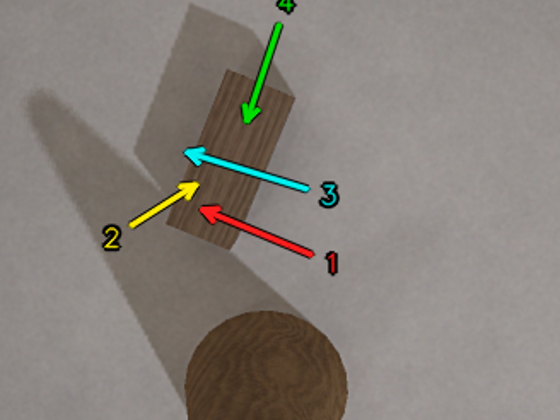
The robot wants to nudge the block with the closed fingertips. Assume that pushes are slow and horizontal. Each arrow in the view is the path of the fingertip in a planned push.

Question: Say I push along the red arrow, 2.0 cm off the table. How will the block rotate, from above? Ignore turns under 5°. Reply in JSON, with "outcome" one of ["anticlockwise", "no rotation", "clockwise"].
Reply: {"outcome": "clockwise"}
